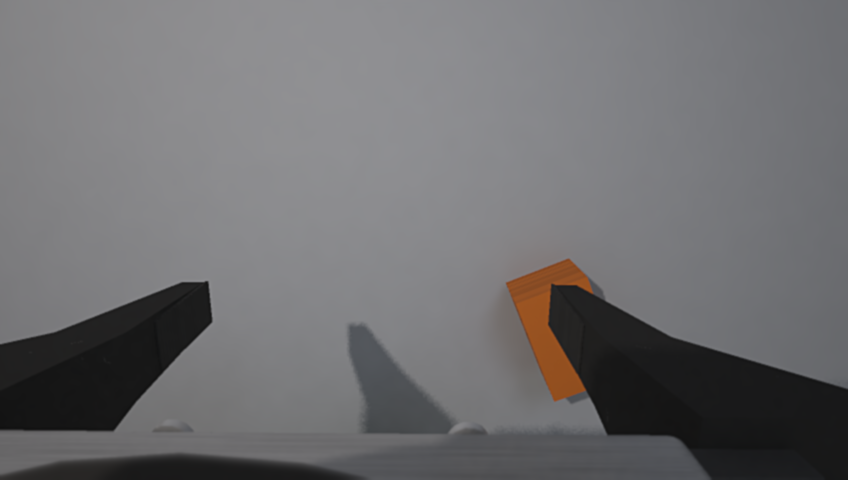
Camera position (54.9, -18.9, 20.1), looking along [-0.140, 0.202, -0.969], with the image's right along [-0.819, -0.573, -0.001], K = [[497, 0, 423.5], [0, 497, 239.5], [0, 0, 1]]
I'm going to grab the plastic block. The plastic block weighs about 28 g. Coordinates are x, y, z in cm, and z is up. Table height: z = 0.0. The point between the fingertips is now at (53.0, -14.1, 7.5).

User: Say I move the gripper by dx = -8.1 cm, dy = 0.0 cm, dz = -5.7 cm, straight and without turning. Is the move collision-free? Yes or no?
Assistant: Yes

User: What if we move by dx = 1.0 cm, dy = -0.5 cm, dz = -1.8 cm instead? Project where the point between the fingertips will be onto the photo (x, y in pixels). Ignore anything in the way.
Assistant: (365, 251)

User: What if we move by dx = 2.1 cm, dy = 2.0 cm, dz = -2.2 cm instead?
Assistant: (297, 291)

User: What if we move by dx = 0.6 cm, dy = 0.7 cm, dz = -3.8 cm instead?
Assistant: (365, 269)

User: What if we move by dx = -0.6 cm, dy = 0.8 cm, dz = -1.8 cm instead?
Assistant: (387, 312)
